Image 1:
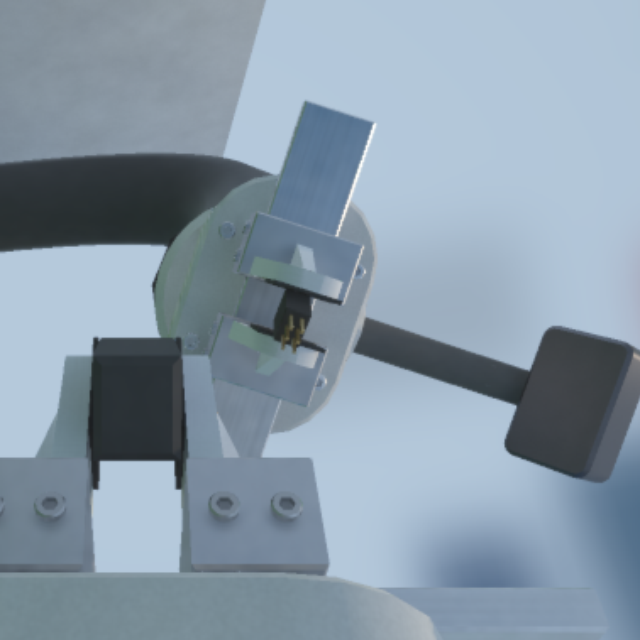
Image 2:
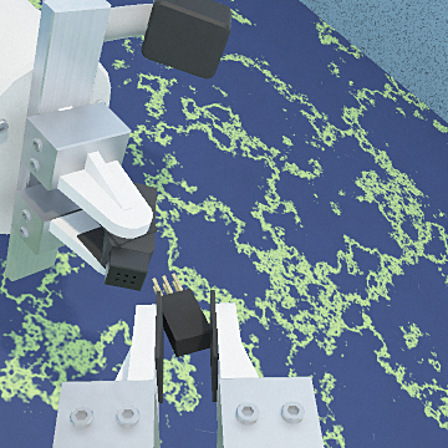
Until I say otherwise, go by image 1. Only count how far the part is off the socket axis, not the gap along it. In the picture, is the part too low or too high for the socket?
It's too high in the picture.
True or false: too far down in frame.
False
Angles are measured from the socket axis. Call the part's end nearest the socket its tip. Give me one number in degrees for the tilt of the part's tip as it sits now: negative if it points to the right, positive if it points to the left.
+9°
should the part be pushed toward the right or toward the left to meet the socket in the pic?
toward the left
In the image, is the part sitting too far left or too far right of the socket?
Right
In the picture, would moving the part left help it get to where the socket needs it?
Yes
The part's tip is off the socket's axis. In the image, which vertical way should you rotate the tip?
Up
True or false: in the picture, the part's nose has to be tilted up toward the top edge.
True
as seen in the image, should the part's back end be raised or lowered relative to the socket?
it should be lowered.
